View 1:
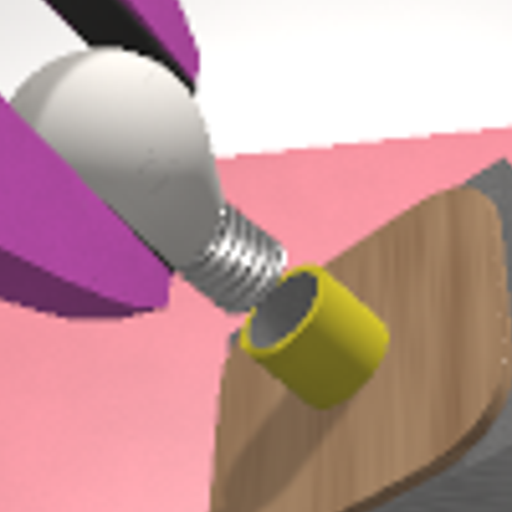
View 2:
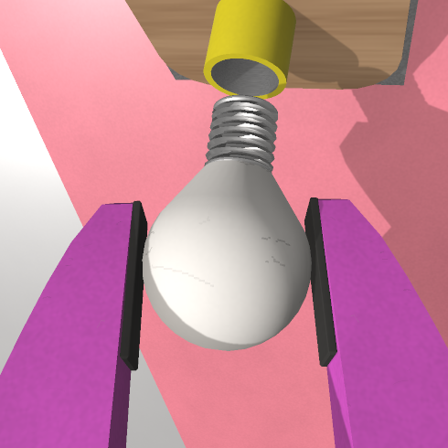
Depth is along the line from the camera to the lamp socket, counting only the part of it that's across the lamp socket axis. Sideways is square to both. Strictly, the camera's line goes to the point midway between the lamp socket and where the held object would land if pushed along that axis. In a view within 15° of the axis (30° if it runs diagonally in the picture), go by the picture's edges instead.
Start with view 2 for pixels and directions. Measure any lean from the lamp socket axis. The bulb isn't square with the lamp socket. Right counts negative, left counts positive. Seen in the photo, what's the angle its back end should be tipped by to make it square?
3°

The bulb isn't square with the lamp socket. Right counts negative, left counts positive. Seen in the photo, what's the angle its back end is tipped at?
-3°

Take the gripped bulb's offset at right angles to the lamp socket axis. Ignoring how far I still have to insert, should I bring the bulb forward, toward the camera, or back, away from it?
I should bring it back.

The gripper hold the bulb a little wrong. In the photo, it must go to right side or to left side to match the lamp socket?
Left side

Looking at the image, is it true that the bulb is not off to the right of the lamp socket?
No
